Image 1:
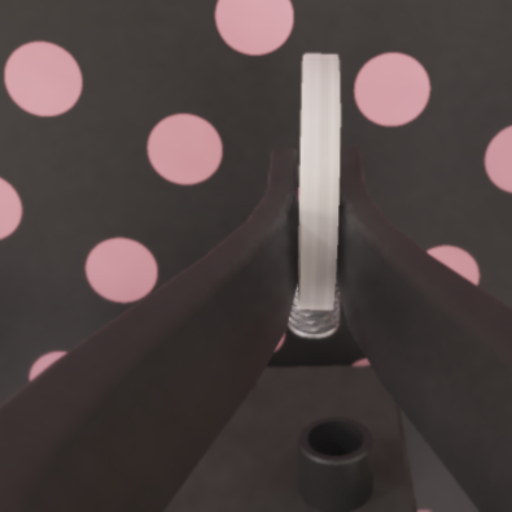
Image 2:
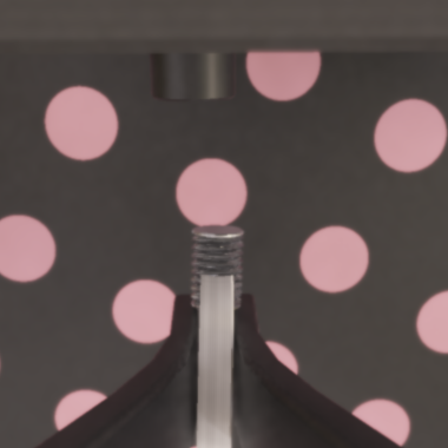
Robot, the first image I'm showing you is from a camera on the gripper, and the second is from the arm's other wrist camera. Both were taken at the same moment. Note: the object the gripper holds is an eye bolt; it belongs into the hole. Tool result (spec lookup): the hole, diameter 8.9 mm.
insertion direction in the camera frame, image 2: [-0.01, -0.94, -0.34]
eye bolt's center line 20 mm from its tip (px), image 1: (316, 205)
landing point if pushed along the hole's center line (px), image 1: (314, 433)
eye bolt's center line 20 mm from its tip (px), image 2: (214, 353)
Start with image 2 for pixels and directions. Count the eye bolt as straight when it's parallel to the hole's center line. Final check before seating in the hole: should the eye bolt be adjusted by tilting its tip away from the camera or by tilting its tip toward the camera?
It should be adjusted by tilting its tip 4° toward the camera.
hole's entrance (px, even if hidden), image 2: (193, 97)
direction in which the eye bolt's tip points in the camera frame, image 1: [-0.03, 0.92, 0.40]
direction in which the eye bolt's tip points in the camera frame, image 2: [0.03, -0.96, -0.28]
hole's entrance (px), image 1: (335, 438)
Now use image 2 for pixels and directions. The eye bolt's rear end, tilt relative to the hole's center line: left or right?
left
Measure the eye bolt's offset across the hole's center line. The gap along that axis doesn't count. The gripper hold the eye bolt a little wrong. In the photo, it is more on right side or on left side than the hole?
Right side
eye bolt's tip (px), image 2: (217, 229)
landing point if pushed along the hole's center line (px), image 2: (216, 96)
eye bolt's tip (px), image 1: (313, 324)
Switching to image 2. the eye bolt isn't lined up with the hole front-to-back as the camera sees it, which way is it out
back, away from the camera
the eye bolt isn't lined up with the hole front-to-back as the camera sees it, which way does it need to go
forward, toward the camera
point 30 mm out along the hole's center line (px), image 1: (334, 266)
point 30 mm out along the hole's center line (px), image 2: (197, 297)
